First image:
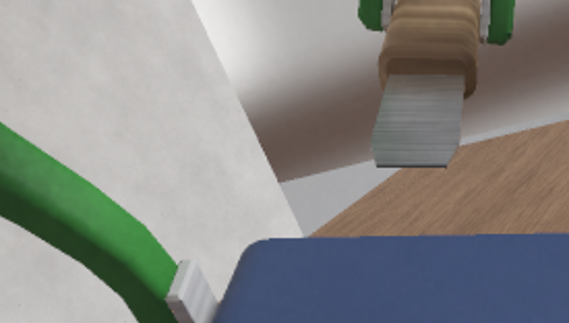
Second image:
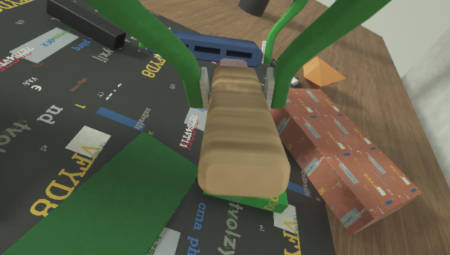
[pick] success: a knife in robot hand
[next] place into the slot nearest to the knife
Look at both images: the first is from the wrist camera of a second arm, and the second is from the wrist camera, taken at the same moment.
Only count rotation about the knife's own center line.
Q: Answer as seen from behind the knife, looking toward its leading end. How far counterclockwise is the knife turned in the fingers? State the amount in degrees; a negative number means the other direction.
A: -4.6

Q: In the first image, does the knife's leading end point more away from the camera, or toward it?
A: Toward

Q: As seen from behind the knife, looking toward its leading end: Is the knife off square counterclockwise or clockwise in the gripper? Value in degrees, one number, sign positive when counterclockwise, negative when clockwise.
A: -4.6

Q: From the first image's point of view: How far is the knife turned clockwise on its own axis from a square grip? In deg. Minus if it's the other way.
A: -4.6
